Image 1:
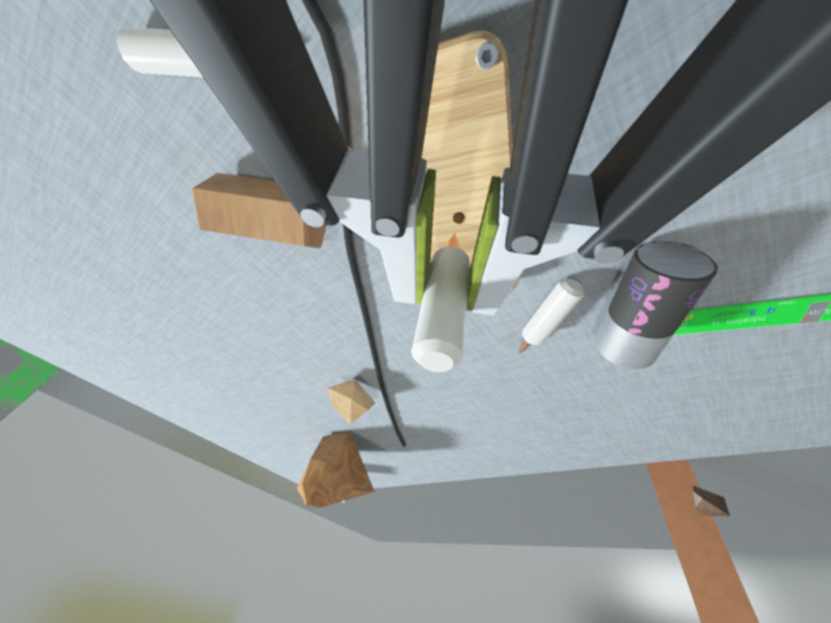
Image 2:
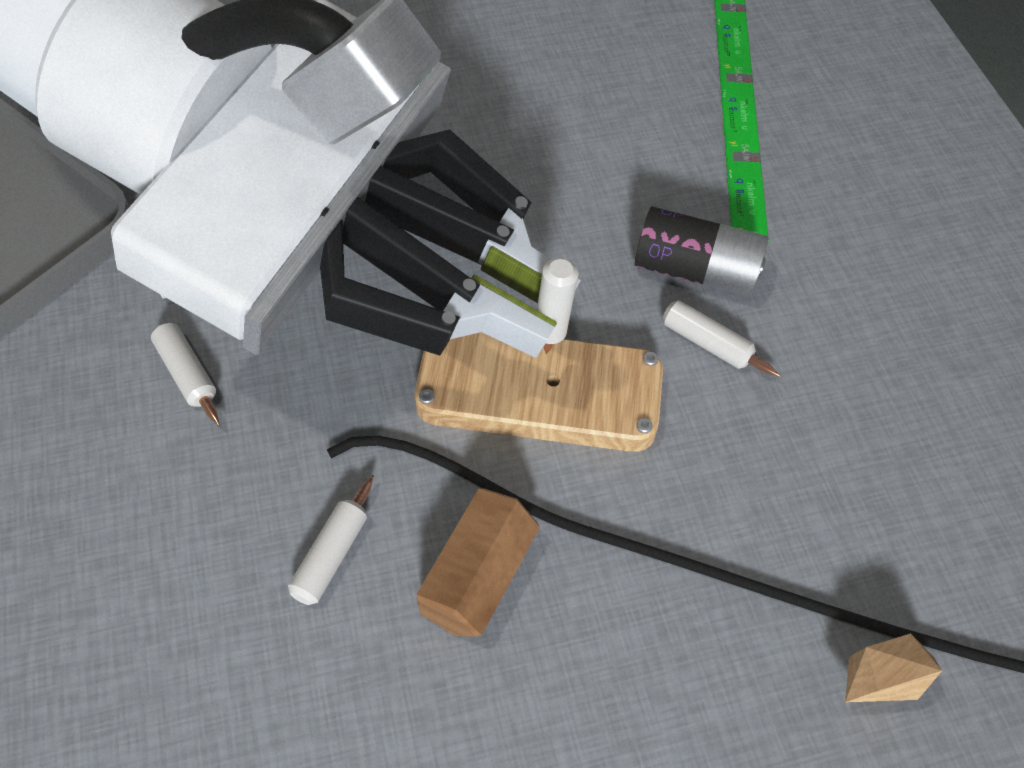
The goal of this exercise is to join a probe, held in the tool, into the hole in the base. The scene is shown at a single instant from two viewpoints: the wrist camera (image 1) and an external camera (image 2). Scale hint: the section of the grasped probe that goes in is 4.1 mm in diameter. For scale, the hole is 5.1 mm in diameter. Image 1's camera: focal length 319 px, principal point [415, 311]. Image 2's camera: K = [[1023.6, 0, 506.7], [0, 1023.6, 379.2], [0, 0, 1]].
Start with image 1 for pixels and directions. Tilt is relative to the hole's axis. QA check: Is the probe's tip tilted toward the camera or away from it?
The tip is tilted 3° toward the camera.
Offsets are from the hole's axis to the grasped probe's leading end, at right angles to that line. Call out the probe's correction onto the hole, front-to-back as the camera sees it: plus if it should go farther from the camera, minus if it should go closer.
+3.5 mm
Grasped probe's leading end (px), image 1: [454, 234]
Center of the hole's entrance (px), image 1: [459, 218]
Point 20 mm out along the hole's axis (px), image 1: [455, 246]
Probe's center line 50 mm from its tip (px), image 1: [437, 354]
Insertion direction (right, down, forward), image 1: [0.16, -0.68, 0.71]
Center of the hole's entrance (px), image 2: [553, 380]
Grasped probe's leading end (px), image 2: [546, 353]
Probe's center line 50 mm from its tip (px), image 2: [560, 272]
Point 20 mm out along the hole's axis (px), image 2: [555, 352]
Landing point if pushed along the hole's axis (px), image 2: [544, 379]
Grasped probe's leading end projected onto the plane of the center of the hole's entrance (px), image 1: [458, 209]
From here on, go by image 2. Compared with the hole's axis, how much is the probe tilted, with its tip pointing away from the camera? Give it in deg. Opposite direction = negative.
1
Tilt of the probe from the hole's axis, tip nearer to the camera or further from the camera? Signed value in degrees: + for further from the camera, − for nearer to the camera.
1
